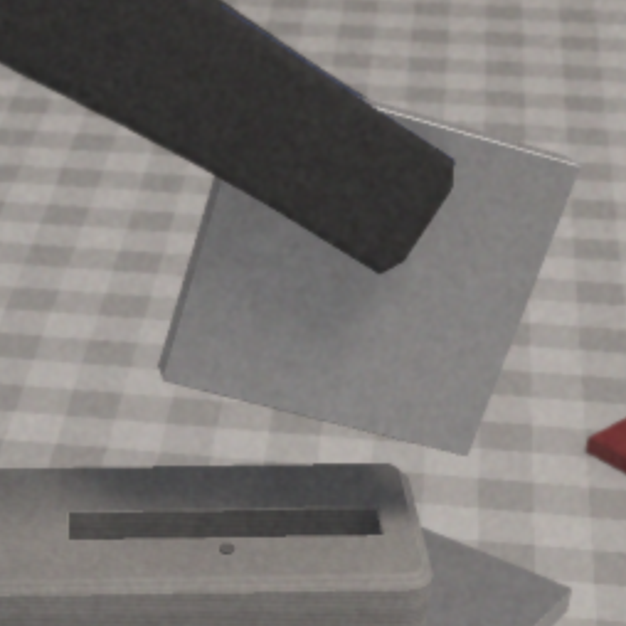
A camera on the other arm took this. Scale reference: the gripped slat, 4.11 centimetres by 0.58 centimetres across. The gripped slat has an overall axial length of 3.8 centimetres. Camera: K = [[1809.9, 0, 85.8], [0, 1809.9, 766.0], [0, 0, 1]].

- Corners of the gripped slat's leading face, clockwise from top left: [157, 367], [456, 442], [467, 457], [161, 381]
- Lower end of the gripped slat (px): [313, 412]
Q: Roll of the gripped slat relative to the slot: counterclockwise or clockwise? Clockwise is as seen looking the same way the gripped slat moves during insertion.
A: Counterclockwise
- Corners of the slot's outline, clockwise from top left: [68, 511], [376, 506], [382, 534], [68, 538]
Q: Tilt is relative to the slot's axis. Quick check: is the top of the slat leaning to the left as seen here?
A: No.
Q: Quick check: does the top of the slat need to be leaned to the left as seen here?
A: Yes.
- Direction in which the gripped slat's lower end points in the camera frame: [-0.26, 0.85, 0.46]
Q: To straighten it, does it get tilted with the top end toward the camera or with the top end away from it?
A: Top toward
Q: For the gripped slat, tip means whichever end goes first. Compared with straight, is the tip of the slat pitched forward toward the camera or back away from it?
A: The tip is pitched forward toward the camera.
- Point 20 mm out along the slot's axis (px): [230, 391]
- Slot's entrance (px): [224, 522]
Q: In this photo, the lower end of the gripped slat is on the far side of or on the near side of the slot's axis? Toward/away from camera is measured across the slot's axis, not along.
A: Far side
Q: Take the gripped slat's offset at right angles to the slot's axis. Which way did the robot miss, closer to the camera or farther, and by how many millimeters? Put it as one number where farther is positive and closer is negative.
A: +2.0 mm
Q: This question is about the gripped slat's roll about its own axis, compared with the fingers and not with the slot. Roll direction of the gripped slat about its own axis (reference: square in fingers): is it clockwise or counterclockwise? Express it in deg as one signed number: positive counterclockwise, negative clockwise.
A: -0.5
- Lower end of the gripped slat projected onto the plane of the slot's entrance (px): [304, 518]
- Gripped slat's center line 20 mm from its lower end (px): [365, 259]
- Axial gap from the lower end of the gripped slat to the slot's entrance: 16.3 mm
